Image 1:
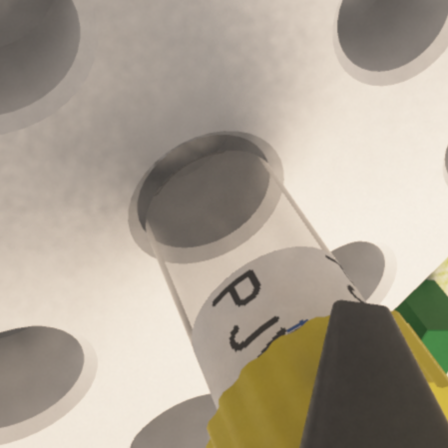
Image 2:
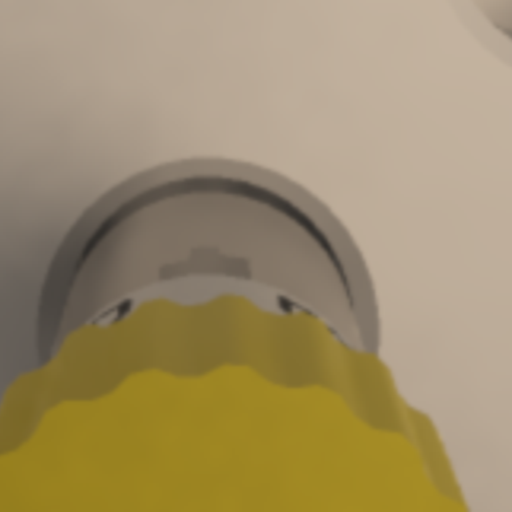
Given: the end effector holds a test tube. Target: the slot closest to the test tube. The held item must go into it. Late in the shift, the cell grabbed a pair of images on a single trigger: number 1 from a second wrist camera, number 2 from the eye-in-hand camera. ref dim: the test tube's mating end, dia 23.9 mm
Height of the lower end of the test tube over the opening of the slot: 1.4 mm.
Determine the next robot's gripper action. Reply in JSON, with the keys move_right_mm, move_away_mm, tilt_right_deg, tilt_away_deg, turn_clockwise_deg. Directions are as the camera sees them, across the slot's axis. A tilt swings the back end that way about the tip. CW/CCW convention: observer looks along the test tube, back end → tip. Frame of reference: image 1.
{"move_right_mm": 0.0, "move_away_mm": 0.0, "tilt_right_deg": 0, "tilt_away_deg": 0, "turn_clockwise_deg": 0}
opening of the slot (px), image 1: (210,199)
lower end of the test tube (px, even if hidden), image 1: (212,204)
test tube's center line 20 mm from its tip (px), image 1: (257,285)
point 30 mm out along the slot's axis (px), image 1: (280,328)
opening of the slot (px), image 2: (208,330)
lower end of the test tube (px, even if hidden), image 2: (208,336)
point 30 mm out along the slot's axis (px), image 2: (208,478)
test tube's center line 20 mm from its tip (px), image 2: (208,427)
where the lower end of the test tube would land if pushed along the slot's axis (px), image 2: (208,330)
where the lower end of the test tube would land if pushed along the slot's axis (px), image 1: (210,199)
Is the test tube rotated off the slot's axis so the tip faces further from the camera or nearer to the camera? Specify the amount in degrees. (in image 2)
0°
